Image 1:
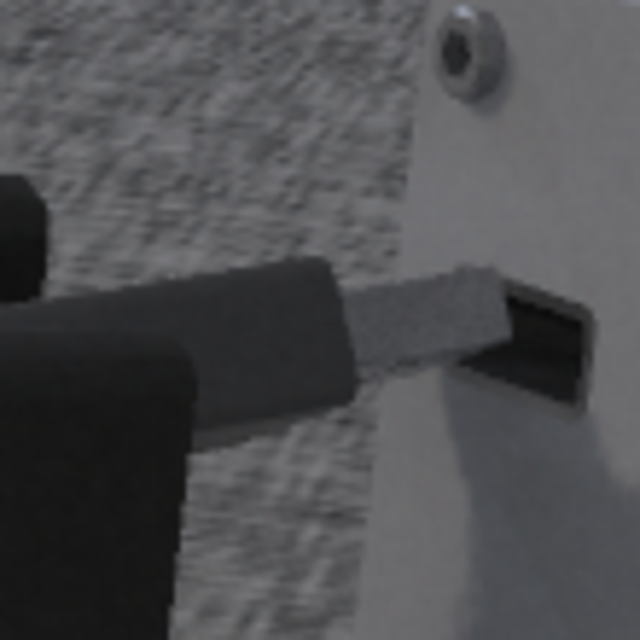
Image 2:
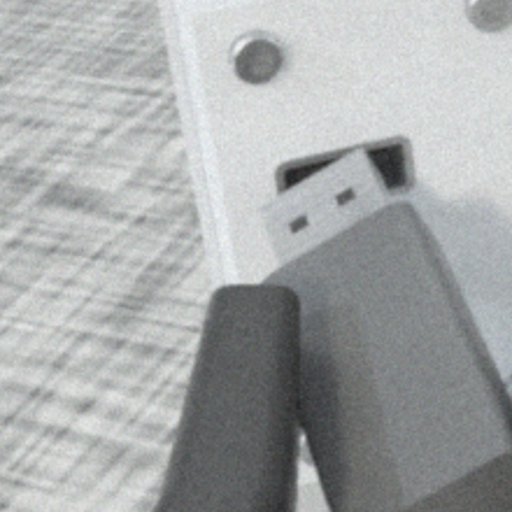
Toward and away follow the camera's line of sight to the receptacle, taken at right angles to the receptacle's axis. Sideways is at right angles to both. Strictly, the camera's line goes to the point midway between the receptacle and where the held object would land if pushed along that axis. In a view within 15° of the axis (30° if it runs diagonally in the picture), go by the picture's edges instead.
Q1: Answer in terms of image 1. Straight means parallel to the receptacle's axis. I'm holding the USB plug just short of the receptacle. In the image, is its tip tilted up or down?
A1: Up
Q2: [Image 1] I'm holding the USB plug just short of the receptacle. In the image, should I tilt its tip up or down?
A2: Down
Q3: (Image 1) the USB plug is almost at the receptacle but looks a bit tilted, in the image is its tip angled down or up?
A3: its tip is angled up.
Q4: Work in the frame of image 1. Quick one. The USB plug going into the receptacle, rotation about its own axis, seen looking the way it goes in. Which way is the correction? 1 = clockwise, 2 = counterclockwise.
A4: 1
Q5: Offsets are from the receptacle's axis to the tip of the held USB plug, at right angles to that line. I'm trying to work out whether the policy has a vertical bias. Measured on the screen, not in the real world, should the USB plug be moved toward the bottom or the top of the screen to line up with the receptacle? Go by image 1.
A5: Bottom
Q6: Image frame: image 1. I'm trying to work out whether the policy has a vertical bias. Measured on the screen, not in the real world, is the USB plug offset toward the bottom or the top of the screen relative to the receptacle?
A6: Top
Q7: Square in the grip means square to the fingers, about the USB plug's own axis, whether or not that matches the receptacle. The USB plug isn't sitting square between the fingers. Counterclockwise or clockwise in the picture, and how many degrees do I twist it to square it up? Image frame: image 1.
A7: Clockwise, 28°
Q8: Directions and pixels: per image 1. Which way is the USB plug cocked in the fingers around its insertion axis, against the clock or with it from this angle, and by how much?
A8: Against the clock, 28°
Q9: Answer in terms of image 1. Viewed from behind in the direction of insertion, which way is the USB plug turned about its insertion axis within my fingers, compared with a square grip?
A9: Anticlockwise
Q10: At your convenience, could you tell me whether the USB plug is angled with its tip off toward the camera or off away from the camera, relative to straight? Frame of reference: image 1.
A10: Toward
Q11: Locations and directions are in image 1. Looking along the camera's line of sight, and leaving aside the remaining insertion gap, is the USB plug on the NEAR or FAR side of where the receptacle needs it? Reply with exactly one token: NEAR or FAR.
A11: FAR
